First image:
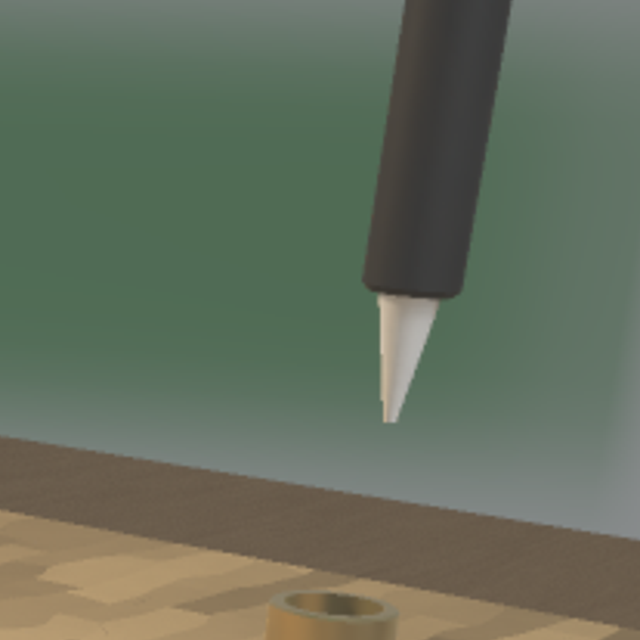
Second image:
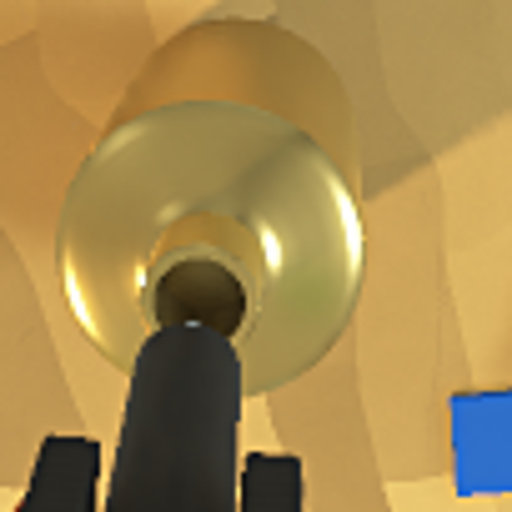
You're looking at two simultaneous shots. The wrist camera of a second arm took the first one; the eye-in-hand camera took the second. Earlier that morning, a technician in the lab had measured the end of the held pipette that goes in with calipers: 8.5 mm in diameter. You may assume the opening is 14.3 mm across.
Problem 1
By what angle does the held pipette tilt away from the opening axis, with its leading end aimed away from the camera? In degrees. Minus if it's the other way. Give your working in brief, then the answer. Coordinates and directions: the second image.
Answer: If it were straight, the held pipette would be seen about 20° from end-on
It's seen about 19° from end-on
Its back end leans 20 - 19 = 1° nearer to the camera, so its leading end points further from the camera
Final answer: 1
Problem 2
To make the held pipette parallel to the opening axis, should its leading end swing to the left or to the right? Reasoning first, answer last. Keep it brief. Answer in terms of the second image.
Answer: Leading end at (193, 326)
50 mm back along its center line: (174, 476)
If it were straight, that would be at (157, 478)
The difference has a component of 16.1 px to the right
At about 9.22 px/mm, that's 16.1 / 9.22 = 1.7 mm
Its back end leans asin(1.7 / 50) = 2° that way, so its leading end points to the left
Final answer: right
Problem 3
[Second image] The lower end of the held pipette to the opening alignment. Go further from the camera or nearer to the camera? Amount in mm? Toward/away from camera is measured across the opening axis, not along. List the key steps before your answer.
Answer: The second image: leading end at (193, 326), opening at (199, 303)
The first image: leading end at (389, 422), opening at (334, 604)
Let g be the gap along the axis, d the offset away from the second image's camera, and s the offset to the right in the second image
s ≈ -0.1 mm
In the second image it looks 3.1 mm out along the axis: 0.32 g + 0.95 d = 3.1
In the first image it looks 25.9 mm out along the axis: 0.98 g - 0.12 d - 0.17 s = 25.9
Solving: g = 25.7 mm, d = -5.4 mm
Final answer: 5.4 mm further
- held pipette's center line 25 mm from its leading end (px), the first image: (419, 237)
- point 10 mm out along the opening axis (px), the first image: (342, 535)
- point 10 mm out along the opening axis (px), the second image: (194, 325)
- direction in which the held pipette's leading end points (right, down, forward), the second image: [0.03, -0.44, 0.90]
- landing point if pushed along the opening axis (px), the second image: (206, 270)
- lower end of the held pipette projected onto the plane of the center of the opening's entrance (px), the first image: (365, 602)
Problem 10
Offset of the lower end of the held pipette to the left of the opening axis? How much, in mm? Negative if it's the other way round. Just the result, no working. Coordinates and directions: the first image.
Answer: -4.4
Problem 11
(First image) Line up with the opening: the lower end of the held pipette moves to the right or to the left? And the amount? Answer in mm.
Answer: 4.4 mm left
